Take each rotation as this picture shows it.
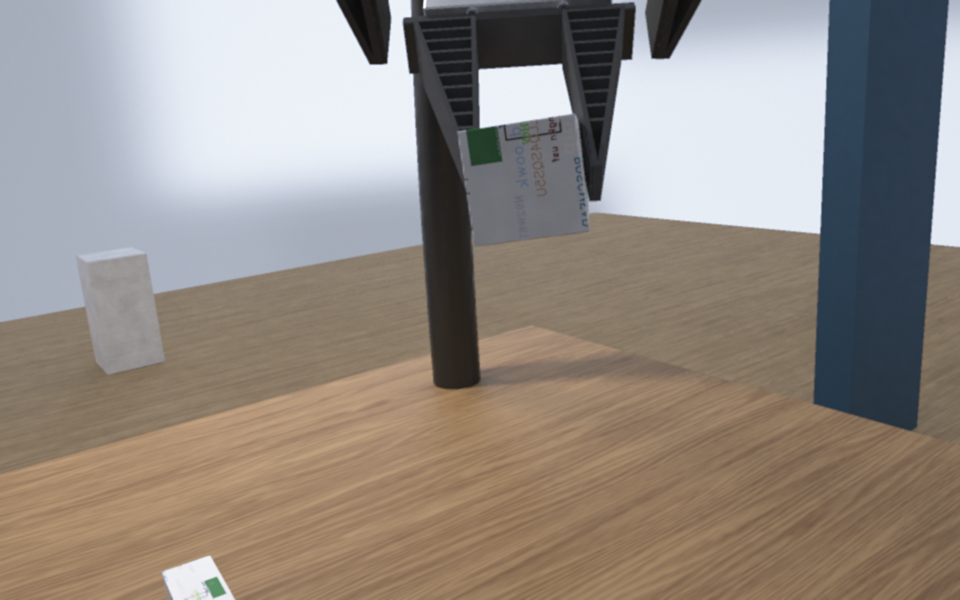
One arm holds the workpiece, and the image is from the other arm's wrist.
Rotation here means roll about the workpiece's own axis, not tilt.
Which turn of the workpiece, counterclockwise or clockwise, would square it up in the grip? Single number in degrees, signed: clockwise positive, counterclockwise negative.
+5
